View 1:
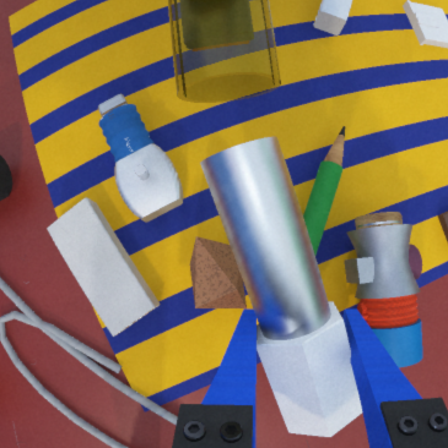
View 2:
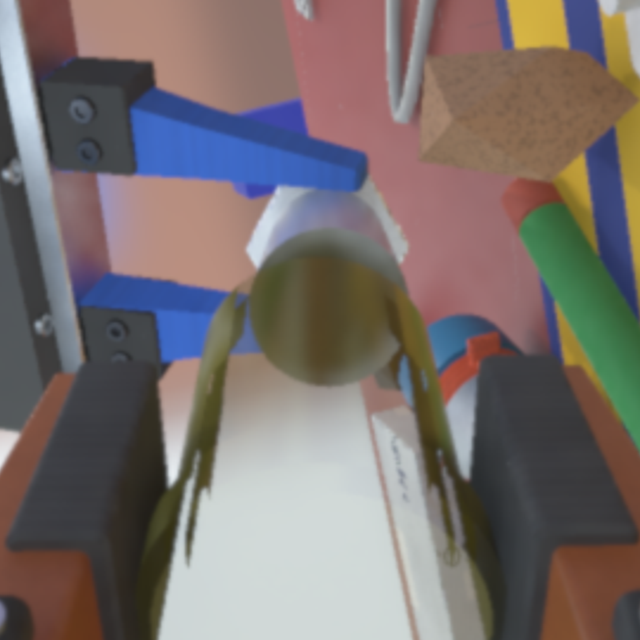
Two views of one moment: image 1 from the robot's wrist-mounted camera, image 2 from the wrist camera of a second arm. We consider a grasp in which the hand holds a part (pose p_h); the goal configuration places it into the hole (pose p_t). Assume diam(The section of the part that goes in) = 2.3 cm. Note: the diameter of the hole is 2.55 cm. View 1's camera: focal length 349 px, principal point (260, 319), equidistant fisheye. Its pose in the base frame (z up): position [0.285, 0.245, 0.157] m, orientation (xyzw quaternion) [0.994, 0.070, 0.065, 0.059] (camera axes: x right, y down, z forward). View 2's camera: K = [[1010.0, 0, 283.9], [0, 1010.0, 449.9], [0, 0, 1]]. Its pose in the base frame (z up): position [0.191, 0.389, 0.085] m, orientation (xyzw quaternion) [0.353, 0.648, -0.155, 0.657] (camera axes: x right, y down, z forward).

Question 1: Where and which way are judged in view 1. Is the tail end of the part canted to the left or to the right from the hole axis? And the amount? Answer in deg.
11.8° right

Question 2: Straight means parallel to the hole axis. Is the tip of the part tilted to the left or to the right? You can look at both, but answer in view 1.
The tip is tilted to the left.

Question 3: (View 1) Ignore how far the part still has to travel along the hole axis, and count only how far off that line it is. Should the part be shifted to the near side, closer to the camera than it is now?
Yes

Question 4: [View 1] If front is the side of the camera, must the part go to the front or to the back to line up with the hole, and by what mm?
To the front, 1.8 mm.
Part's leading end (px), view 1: (238, 149)
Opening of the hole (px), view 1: (229, 89)
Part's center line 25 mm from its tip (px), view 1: (266, 230)
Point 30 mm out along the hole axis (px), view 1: (241, 189)
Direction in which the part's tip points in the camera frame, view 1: [-0.32, -0.88, -0.36]
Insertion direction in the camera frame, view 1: [-0.12, -0.92, -0.37]
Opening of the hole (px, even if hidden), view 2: (316, 365)
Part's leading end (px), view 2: (328, 309)
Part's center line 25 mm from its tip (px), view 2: (328, 277)
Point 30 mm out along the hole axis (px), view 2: (315, 275)
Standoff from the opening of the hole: 18.3 mm
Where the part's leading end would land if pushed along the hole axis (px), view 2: (331, 368)
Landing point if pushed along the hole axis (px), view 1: (231, 90)

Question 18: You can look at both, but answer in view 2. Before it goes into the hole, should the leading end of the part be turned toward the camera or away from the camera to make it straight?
away

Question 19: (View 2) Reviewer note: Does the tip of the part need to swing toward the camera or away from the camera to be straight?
The tip needs to swing 11.8° away from the camera.
